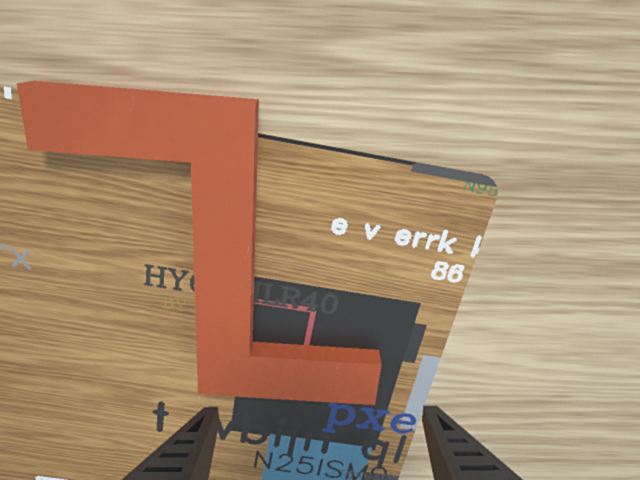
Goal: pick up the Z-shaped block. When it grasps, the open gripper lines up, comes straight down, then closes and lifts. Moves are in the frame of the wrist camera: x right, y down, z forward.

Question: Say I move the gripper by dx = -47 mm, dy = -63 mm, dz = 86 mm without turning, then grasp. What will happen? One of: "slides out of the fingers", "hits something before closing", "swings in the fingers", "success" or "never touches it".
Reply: success

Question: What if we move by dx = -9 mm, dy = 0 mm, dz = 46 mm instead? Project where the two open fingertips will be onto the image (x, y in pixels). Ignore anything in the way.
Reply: (222, 368) and (372, 367)

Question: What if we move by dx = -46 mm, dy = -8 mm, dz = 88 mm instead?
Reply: (162, 327) and (283, 326)
